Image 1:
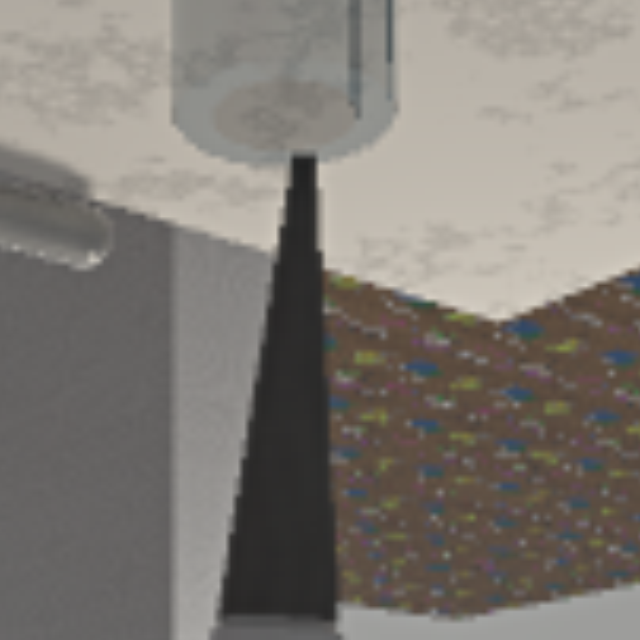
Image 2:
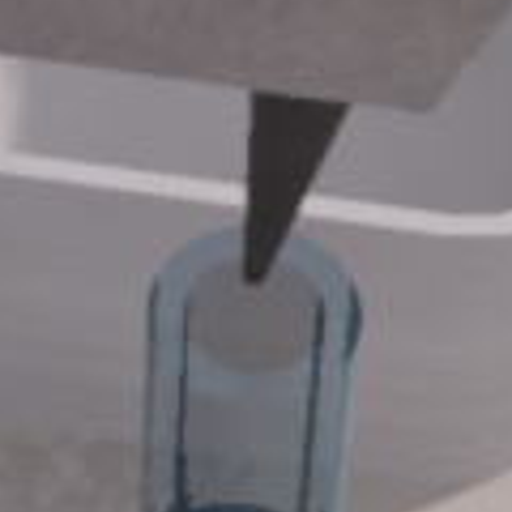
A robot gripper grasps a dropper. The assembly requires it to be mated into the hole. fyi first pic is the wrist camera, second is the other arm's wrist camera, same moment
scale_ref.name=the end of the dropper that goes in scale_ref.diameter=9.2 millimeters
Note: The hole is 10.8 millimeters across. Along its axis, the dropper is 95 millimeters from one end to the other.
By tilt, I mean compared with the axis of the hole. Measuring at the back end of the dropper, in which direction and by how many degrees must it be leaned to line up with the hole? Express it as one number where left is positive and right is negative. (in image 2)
+6°

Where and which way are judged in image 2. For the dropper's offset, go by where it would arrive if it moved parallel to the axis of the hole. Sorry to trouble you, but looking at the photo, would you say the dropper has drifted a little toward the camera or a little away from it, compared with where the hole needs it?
away

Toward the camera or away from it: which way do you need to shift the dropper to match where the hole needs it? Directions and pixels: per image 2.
Toward

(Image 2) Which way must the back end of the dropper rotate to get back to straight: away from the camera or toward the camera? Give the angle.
Away from the camera, 2°
